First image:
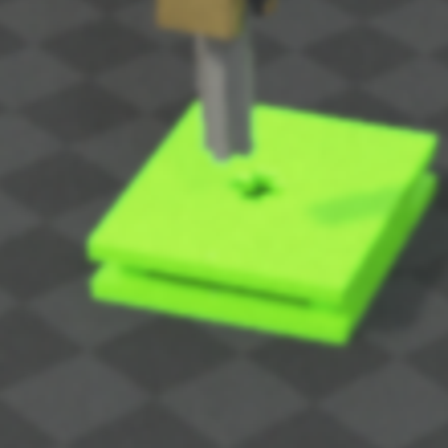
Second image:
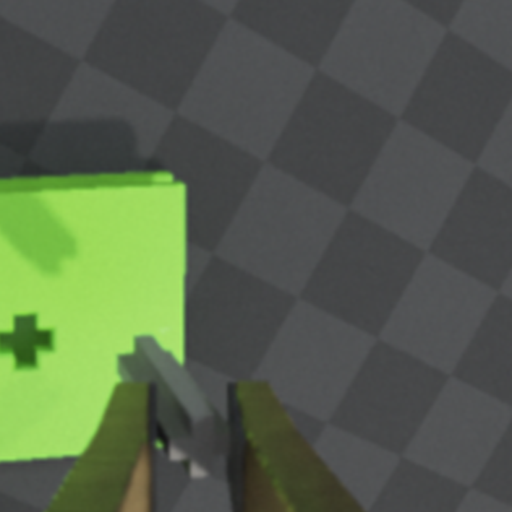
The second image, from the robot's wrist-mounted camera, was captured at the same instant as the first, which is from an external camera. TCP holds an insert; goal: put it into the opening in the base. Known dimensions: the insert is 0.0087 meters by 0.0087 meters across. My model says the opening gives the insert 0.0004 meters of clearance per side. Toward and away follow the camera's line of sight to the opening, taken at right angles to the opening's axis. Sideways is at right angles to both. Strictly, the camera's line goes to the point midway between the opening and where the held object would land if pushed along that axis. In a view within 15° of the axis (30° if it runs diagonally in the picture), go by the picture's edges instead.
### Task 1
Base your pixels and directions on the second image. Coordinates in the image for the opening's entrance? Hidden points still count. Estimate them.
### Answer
(25, 342)
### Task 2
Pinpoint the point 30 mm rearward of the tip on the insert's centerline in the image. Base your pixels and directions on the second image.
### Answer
(194, 435)
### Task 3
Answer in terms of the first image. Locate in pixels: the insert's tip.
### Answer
(229, 150)
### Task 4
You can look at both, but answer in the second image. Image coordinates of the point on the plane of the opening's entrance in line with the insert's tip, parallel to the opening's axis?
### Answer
(120, 327)
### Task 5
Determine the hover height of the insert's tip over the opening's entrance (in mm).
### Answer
17 mm
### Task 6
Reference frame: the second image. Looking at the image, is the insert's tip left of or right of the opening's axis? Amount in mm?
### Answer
right, 15 mm
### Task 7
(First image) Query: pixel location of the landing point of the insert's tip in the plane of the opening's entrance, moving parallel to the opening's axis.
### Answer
(233, 232)
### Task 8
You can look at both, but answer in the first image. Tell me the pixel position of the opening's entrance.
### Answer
(258, 185)
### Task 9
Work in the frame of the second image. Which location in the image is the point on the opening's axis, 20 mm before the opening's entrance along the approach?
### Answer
(43, 384)
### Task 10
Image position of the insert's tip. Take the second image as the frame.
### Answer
(143, 360)
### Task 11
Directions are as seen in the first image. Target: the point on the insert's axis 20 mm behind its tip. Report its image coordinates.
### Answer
(223, 47)
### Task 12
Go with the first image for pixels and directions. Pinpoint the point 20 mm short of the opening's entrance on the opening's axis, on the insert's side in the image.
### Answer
(253, 88)
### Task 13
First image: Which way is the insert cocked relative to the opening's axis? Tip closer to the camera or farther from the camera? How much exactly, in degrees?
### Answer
0 degrees
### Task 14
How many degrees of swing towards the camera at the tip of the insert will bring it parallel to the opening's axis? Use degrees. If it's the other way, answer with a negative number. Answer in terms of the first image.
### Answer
0
